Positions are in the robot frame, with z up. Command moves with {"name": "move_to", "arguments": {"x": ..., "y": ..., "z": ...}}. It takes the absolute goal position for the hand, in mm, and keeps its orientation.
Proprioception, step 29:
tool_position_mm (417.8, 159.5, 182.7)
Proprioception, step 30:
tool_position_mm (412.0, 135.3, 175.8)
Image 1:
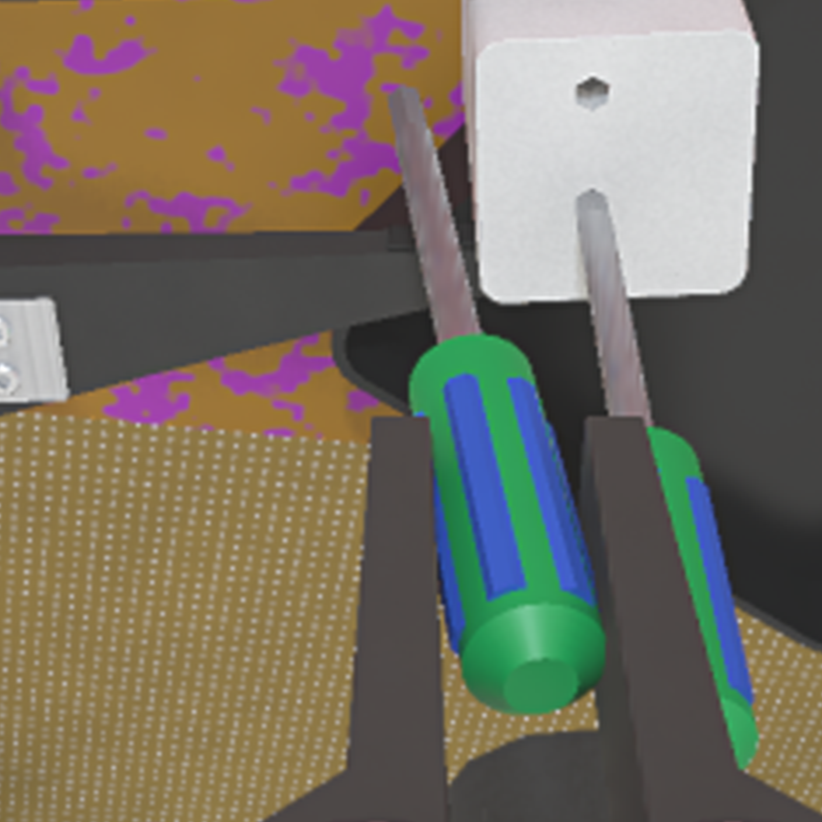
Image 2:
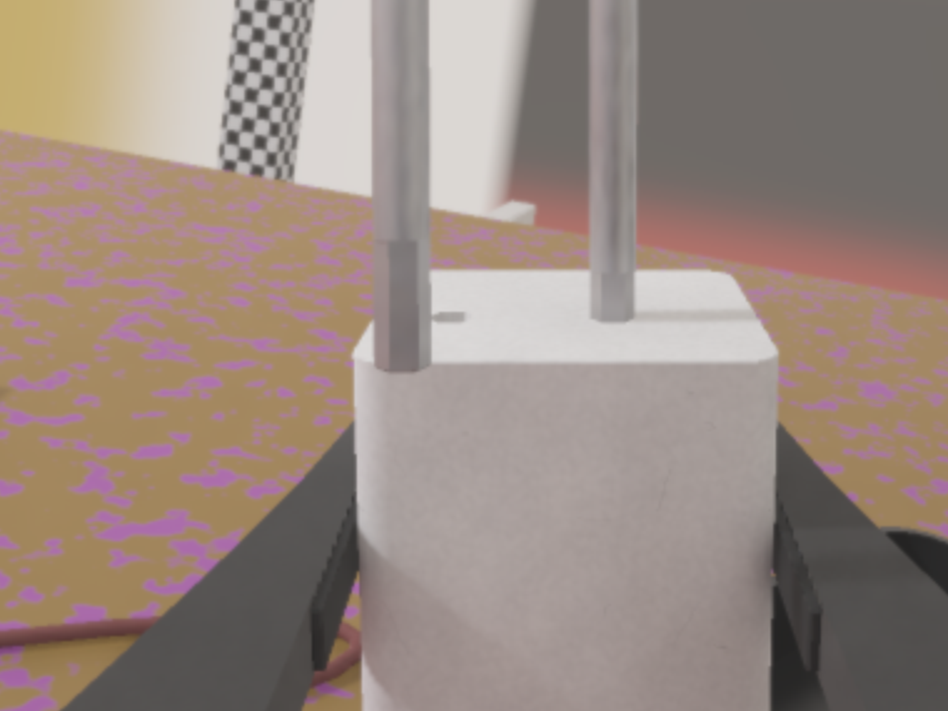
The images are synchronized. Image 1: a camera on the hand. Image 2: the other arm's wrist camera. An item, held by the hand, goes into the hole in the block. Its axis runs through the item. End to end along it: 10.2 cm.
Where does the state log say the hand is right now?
(412.0, 135.3, 175.8)
